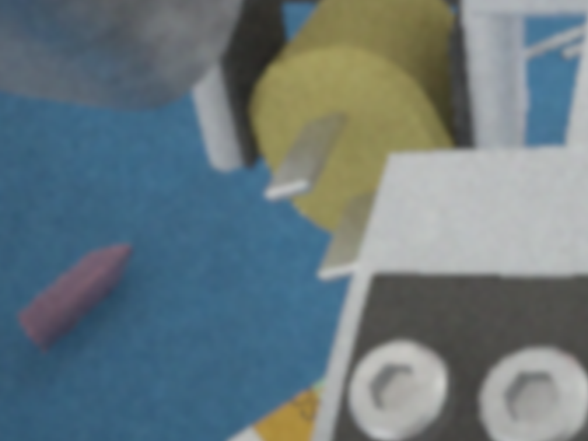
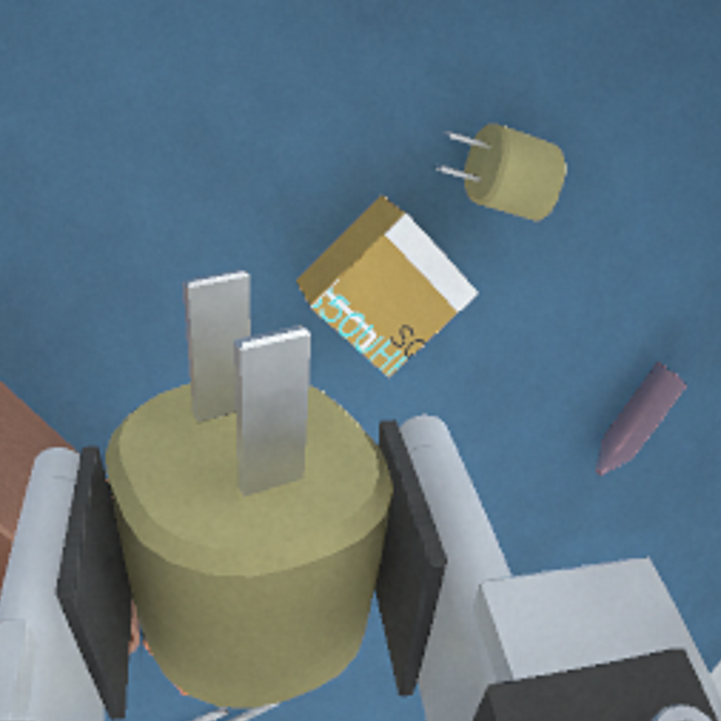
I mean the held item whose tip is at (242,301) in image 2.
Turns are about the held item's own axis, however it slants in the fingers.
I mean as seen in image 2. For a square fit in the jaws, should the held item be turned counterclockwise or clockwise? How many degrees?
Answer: 20° clockwise
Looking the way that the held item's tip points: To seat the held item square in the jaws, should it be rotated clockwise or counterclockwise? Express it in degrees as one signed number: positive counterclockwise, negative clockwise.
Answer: 20
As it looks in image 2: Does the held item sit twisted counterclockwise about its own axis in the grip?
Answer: Yes
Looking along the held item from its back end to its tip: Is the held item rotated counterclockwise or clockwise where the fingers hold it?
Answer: Clockwise
